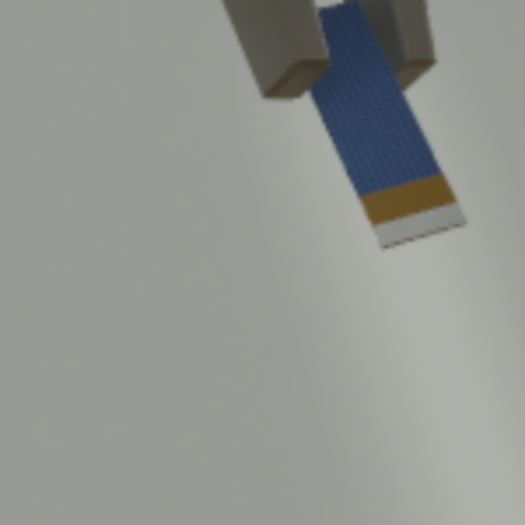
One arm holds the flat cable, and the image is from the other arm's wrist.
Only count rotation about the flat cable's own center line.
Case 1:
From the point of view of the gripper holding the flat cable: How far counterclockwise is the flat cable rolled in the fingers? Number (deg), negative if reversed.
-20
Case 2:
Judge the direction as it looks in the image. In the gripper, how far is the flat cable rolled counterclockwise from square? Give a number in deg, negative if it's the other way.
20
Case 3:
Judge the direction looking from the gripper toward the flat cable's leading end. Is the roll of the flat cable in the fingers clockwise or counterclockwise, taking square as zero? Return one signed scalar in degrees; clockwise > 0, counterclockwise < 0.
20
